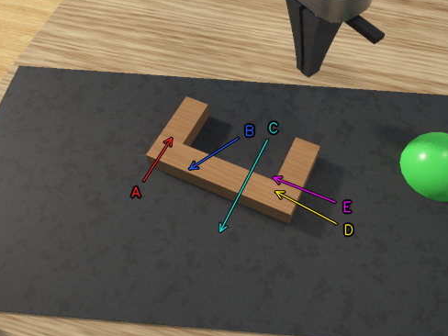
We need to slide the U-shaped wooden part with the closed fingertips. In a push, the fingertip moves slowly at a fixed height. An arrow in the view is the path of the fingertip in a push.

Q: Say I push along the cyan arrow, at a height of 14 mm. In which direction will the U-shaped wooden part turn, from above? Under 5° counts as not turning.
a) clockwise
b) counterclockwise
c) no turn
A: a
